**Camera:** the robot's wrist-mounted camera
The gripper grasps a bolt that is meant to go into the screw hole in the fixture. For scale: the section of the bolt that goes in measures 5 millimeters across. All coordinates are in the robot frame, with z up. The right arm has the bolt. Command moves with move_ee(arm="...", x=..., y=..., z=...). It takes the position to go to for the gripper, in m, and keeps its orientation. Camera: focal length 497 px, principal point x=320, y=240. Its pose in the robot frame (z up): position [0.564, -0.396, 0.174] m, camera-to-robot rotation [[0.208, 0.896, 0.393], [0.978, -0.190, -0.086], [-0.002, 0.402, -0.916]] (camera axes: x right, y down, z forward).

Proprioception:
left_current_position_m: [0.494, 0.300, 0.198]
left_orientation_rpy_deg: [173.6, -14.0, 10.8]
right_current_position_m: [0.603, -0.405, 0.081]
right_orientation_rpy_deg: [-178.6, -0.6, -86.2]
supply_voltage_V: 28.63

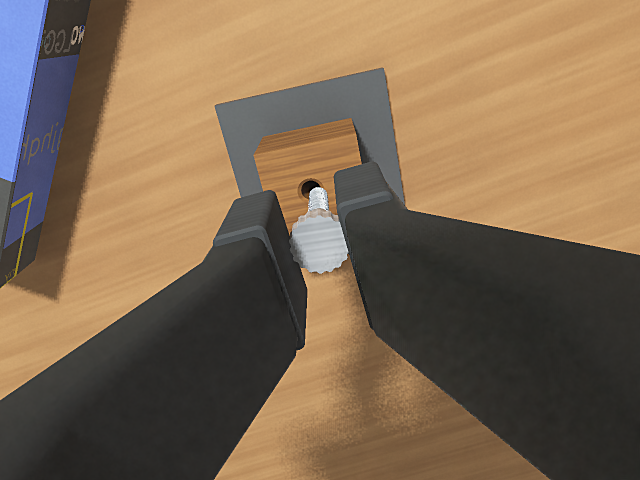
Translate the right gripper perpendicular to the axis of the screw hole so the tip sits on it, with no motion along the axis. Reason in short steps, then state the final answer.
Now at [0.603, -0.405, 0.081]
Move by [0.005, -0.003, 0.000]
x: 0.603 + 0.005 = 0.608
y: -0.405 - 0.003 = -0.408
z: 0.081 + 0.000 = 0.081
Final answer: move_ee(arm="right", x=0.608, y=-0.408, z=0.081)
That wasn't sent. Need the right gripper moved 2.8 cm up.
move_ee(arm="right", x=0.603, y=-0.405, z=0.109)
